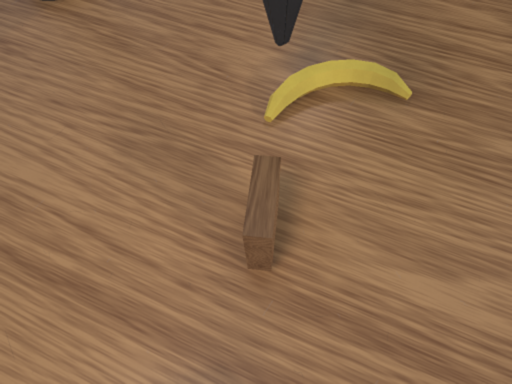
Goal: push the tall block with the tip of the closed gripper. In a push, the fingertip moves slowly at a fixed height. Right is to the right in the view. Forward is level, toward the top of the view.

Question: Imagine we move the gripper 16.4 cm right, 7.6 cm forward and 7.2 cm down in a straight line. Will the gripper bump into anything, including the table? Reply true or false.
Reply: false
